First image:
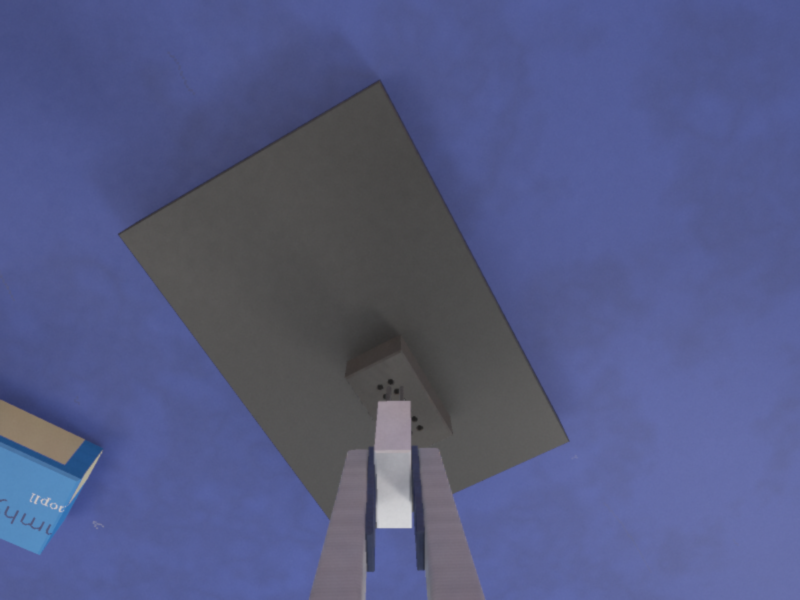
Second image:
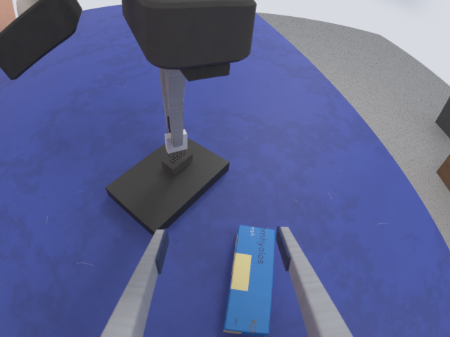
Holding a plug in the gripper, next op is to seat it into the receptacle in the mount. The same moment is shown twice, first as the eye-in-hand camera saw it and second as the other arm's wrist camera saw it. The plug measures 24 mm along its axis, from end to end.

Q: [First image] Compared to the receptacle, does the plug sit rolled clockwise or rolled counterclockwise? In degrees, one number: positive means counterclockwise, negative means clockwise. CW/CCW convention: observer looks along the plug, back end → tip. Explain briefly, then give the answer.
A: Across its tip, its midline runs from (387, 415) to (404, 415)
Matched to the receptacle, that would run from (388, 418) to (403, 411)
So it's rolled about 28° clockwise
Answer: -28
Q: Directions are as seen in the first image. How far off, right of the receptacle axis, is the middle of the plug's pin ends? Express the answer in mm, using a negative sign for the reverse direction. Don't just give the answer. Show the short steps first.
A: Tip at (395, 415), receptacle at (400, 408)
Gap along the axis ≈ 3.2 mm
Pushed straight in, it lands at (395, 407)
Its miss has a component of 4.4 px left
Scale that way ≈ 4.75 px/mm
Offset = 4.4 / 4.75 = 0.9 mm
Answer: -0.9
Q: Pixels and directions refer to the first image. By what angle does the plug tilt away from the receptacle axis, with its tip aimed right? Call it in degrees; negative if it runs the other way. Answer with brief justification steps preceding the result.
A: Tip at (395, 415)
20 mm back along its center line: (393, 477)
If it were straight, that would be at (396, 476)
The difference has a component of 2.9 px left
At about 5.71 px/mm, that's 2.9 / 5.71 = 0.5 mm
Its back end leans asin(0.5 / 20) = 1° that way, so its tip points right
Answer: 1
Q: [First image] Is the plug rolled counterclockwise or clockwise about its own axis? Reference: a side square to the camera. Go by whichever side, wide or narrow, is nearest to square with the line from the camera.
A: Counterclockwise
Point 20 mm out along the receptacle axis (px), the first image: (401, 466)
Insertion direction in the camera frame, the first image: [-0.01, -0.36, 0.93]
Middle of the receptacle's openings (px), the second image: (177, 157)
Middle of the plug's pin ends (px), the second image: (177, 155)
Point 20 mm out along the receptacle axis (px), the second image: (175, 139)
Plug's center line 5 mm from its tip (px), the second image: (176, 151)
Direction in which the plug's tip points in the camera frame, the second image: [-0.09, 0.66, 0.74]
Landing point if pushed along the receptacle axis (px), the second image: (177, 158)
